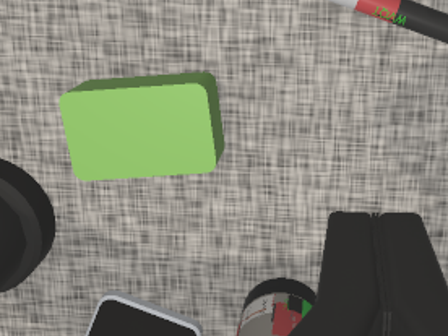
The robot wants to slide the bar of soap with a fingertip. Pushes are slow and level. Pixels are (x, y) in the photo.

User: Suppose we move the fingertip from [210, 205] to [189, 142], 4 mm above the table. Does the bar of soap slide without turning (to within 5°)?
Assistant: No
